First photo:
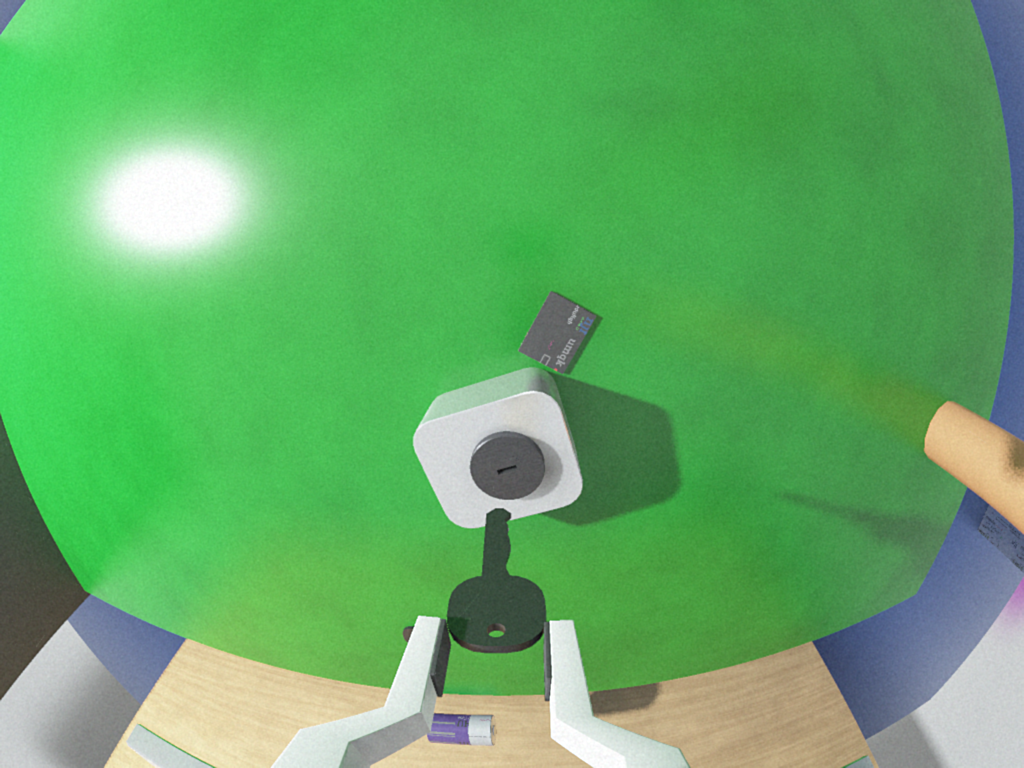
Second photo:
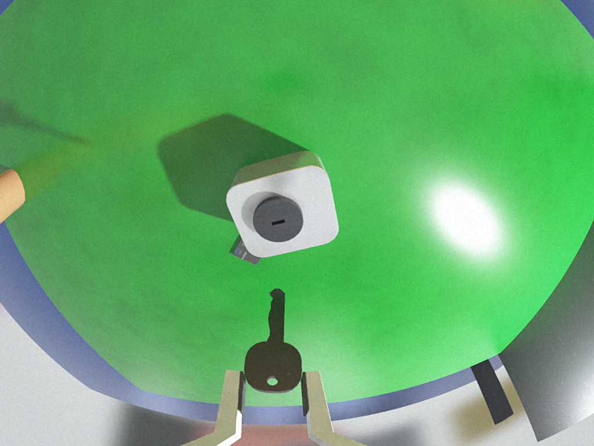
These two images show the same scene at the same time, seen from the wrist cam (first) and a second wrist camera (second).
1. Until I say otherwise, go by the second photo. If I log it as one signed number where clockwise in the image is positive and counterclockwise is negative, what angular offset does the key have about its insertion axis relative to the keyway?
17°
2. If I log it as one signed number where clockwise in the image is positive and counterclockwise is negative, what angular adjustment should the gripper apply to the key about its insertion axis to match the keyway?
-17°
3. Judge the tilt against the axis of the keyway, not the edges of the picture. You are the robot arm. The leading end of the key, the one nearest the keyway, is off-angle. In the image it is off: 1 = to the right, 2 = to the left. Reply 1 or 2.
1
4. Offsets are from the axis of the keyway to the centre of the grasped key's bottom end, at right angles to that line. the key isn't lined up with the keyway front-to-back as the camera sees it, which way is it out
back, away from the camera
